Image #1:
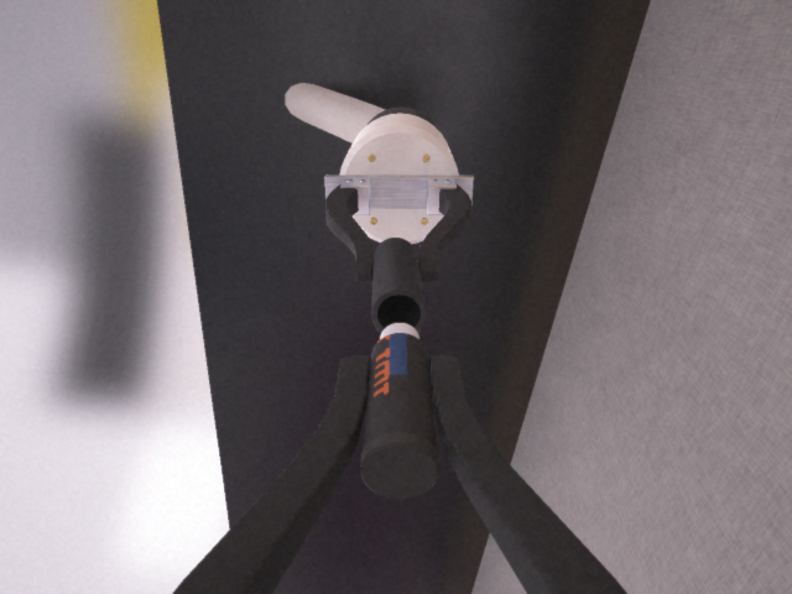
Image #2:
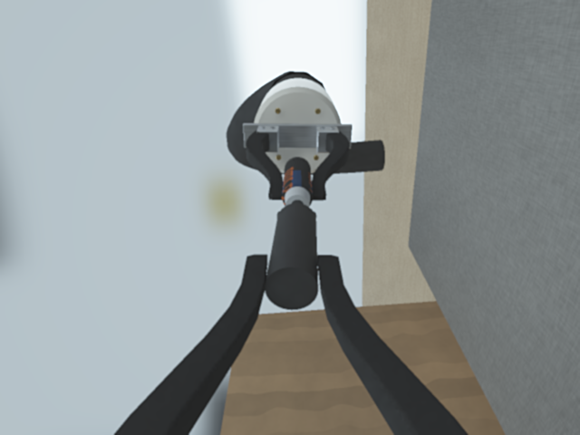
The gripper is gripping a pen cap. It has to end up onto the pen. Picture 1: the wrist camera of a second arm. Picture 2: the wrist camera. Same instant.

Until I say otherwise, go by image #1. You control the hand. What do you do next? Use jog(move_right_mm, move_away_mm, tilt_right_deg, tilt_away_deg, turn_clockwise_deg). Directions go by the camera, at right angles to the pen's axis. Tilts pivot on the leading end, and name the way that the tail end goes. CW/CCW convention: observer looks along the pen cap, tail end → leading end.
jog(0.3, 0.2, 2, -1, 0)
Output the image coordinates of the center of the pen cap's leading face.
(398, 314)
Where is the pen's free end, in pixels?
(399, 329)
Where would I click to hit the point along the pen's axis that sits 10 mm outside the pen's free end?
(399, 314)
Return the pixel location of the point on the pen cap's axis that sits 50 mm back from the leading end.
(395, 258)
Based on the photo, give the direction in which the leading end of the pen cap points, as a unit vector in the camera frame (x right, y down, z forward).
[0.03, 0.46, -0.89]
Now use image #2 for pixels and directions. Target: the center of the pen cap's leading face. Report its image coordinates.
(296, 220)
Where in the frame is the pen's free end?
(297, 210)
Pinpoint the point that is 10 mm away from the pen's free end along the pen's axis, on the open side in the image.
(297, 220)
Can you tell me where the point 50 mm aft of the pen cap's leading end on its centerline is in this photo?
(291, 287)
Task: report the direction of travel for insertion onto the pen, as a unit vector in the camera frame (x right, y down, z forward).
[0.01, -0.48, 0.87]
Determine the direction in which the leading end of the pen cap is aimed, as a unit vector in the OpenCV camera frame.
[0.05, -0.47, 0.88]
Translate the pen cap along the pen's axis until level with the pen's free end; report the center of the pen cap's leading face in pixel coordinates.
(296, 211)
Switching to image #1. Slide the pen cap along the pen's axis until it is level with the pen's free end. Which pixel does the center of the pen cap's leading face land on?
(398, 329)
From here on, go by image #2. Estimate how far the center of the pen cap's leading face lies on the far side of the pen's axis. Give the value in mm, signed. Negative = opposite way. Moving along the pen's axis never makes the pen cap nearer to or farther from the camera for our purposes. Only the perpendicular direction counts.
0.2
